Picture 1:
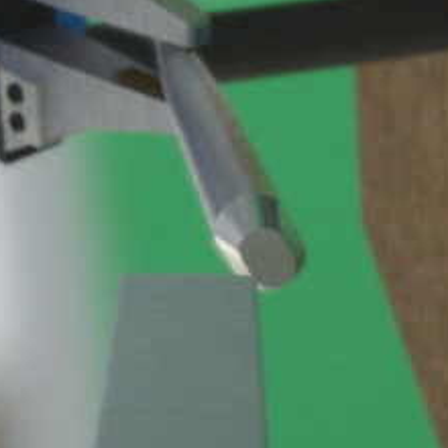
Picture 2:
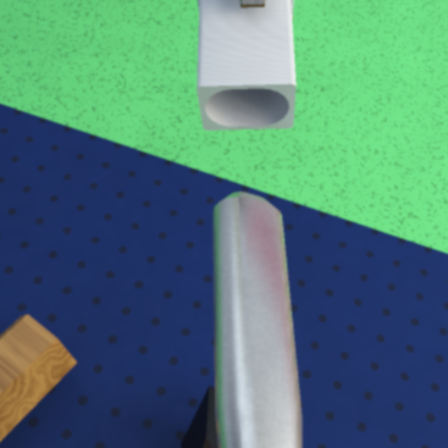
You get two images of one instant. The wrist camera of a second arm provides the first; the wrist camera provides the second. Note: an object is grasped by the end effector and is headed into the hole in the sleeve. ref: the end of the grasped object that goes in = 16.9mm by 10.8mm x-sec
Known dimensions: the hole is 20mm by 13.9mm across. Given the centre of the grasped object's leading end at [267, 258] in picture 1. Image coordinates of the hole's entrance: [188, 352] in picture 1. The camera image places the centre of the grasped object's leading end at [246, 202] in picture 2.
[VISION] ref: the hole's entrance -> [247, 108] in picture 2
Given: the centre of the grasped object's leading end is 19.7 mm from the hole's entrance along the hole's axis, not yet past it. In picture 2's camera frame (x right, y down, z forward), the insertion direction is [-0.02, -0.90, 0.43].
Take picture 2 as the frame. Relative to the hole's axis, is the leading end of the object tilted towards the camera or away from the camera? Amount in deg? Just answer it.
away, 11 degrees
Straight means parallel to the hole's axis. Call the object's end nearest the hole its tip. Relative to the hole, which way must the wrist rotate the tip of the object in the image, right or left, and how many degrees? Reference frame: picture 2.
Right, 2 degrees
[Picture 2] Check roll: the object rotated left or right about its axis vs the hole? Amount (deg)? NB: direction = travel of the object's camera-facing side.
right, 28 degrees
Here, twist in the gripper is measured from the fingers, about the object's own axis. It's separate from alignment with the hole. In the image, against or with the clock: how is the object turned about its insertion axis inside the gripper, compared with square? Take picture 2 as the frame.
with the clock
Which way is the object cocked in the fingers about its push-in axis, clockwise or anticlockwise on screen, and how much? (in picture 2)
clockwise, 28°
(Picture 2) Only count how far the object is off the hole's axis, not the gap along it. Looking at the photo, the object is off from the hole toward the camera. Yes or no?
No
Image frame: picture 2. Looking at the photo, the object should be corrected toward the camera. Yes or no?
Yes
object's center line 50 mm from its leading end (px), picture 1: [204, 118]
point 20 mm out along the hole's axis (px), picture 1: [191, 259]
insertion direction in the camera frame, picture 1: [-0.03, 0.34, -0.94]
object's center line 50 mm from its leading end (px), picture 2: [258, 404]
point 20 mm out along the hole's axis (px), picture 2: [248, 180]
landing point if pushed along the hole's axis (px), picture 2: [245, 135]
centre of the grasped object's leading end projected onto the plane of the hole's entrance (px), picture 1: [276, 349]
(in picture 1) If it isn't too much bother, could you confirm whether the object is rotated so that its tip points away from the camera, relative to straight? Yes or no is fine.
No
